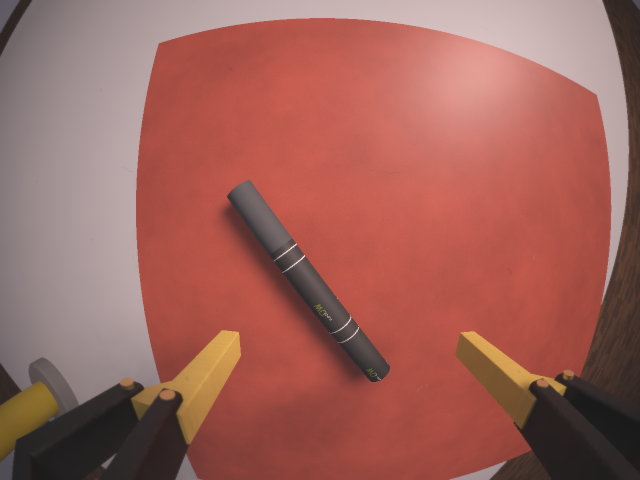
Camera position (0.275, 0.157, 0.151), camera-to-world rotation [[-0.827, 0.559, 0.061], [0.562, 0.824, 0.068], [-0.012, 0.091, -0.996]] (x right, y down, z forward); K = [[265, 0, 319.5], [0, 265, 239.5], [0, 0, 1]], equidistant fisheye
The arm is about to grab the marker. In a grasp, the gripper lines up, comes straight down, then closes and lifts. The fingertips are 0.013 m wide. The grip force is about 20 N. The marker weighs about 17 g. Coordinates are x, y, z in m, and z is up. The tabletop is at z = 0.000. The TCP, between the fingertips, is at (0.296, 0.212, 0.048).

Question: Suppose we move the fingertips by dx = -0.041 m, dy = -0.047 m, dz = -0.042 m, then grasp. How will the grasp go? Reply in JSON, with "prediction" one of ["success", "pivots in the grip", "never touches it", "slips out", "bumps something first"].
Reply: {"prediction": "bumps something first"}

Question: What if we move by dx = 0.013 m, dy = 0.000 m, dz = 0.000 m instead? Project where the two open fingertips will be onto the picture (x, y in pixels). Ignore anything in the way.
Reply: (219, 356) and (434, 361)

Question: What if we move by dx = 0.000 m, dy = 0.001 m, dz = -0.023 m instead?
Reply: (253, 326) and (439, 327)

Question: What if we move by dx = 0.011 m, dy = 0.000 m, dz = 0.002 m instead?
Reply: (222, 355) and (440, 359)
